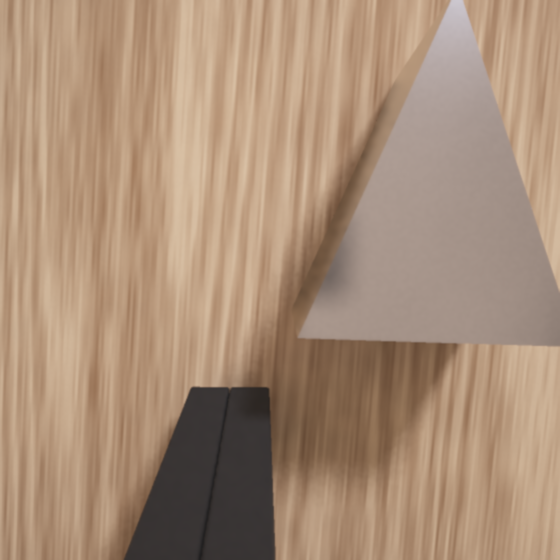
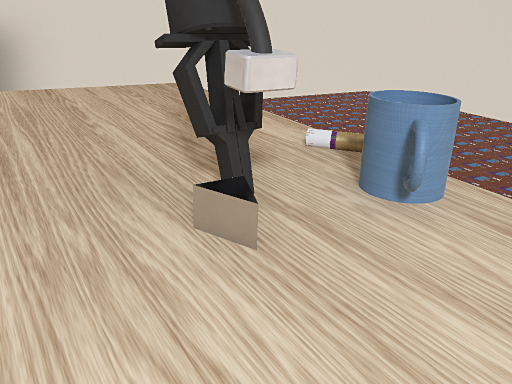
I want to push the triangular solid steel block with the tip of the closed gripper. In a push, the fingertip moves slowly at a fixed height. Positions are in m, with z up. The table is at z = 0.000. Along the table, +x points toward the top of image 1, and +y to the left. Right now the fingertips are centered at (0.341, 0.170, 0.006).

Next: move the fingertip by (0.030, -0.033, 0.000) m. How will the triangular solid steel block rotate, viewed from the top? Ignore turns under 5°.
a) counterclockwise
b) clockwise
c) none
c

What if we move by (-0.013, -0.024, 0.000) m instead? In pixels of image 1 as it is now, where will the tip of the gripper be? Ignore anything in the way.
(340, 487)

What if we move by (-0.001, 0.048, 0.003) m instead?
(0, 436)

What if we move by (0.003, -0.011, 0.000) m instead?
(281, 415)
